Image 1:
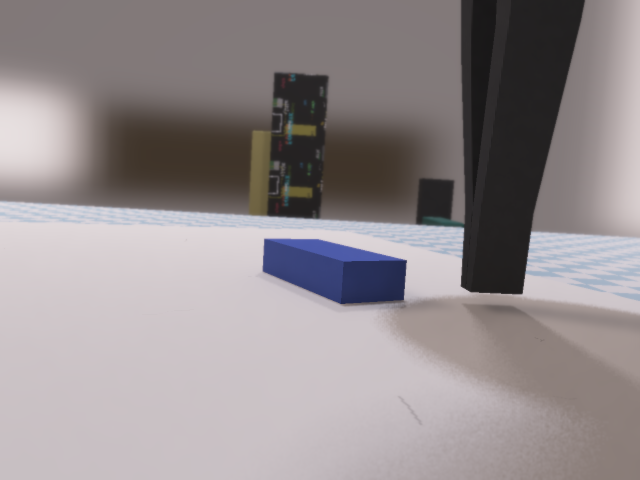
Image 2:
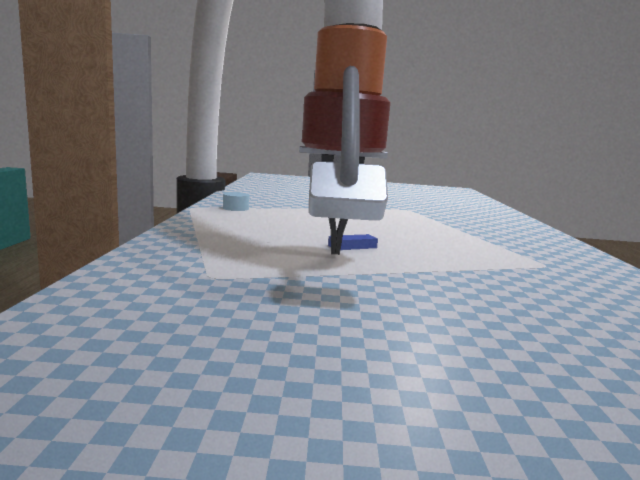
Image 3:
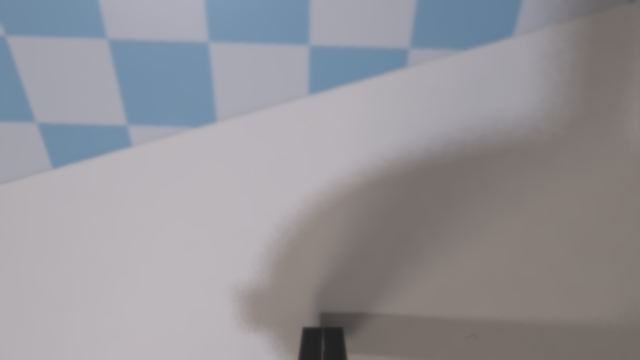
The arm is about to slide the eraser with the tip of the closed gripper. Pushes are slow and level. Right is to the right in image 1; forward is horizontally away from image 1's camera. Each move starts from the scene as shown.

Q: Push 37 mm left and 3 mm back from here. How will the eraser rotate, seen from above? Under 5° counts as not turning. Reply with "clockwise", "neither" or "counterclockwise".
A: clockwise

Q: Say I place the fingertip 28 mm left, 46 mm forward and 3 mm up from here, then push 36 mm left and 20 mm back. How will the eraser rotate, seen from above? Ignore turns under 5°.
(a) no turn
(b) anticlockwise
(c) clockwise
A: b

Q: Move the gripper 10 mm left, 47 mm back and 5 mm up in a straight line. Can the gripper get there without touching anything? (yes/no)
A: yes
